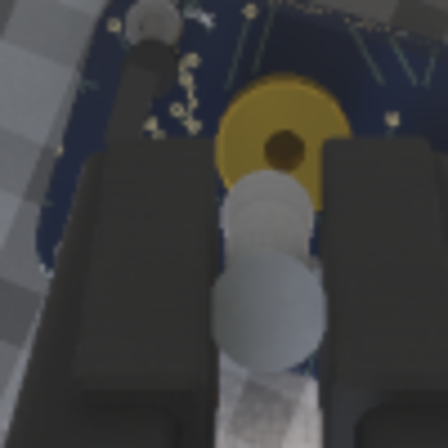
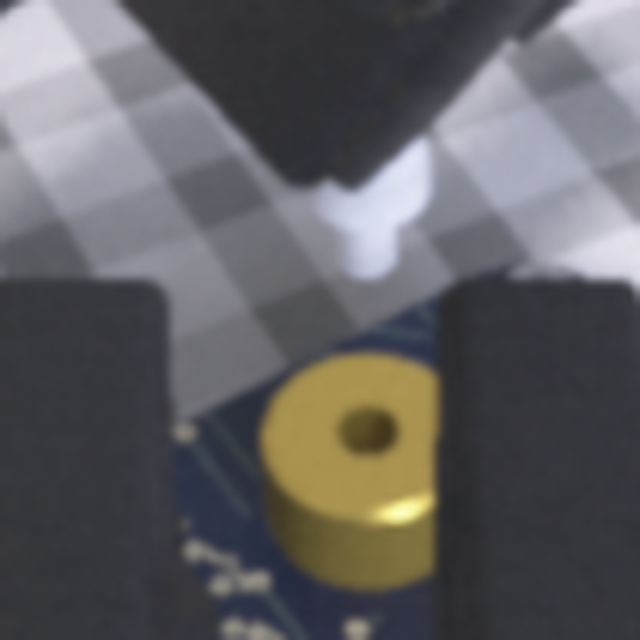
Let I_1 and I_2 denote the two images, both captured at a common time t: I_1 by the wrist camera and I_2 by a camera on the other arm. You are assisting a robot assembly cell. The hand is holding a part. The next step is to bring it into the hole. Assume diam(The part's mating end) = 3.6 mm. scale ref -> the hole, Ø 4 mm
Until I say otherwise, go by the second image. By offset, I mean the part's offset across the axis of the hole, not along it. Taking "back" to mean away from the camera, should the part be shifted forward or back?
back
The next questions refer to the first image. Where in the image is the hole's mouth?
(284, 151)
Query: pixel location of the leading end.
(267, 201)
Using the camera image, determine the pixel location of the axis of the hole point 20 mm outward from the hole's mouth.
(287, 192)
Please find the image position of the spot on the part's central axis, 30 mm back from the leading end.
(267, 295)
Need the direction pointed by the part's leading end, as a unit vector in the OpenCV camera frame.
[0.00, 0.04, 1.00]
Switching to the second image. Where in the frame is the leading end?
(365, 254)
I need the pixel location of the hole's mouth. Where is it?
(367, 431)
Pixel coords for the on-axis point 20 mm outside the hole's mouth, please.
(368, 207)
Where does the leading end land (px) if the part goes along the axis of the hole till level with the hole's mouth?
(365, 456)
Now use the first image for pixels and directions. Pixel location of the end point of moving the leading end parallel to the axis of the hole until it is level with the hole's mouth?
(267, 163)
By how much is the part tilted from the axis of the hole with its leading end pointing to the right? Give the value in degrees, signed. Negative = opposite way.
0
